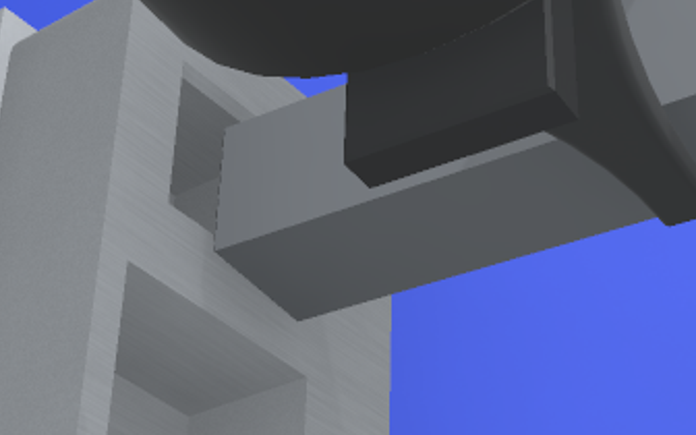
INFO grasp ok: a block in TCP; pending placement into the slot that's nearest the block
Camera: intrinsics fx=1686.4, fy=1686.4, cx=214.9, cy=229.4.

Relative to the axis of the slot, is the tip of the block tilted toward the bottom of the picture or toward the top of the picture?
Up
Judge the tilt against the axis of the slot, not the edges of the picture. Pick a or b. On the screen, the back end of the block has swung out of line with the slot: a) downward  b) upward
a
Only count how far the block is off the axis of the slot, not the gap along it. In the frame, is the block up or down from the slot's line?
It's down from the line in the frame.
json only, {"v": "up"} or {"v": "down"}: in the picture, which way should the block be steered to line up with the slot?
{"v": "up"}
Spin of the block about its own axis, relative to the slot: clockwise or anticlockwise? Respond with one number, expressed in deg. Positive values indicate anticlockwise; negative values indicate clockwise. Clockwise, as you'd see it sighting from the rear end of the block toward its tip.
-1
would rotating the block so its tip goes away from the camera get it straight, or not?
yes
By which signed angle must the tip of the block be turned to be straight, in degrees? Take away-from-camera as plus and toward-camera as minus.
+4°
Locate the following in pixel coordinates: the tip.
(258, 226)
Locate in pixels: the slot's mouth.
(233, 172)
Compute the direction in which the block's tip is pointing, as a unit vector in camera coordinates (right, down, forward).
[-0.82, 0.27, 0.51]
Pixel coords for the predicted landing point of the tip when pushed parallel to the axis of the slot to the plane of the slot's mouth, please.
(252, 229)
